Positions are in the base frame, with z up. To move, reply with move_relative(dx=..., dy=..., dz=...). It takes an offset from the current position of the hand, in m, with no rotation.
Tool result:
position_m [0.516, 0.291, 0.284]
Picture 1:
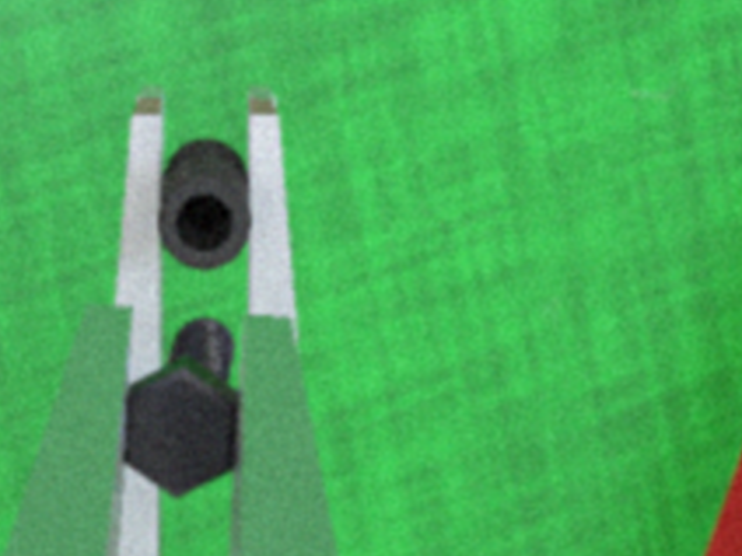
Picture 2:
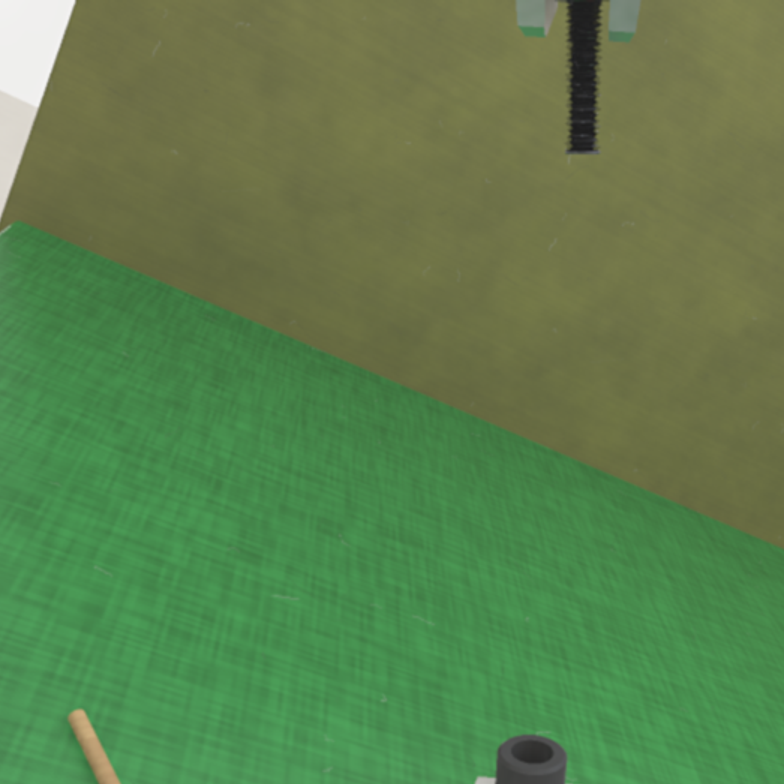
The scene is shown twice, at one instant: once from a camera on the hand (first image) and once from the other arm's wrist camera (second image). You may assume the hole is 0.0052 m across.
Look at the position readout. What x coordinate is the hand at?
0.516
